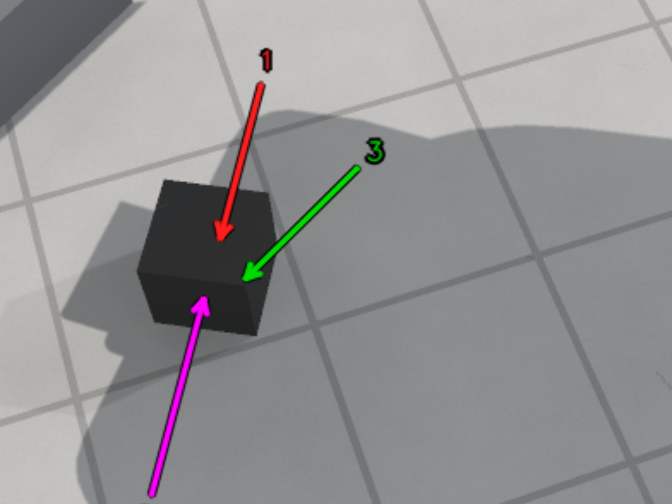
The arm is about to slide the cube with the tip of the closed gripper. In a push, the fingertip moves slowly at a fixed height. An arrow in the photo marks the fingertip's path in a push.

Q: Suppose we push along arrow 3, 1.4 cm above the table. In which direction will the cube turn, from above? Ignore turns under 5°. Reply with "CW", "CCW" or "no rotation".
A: CW
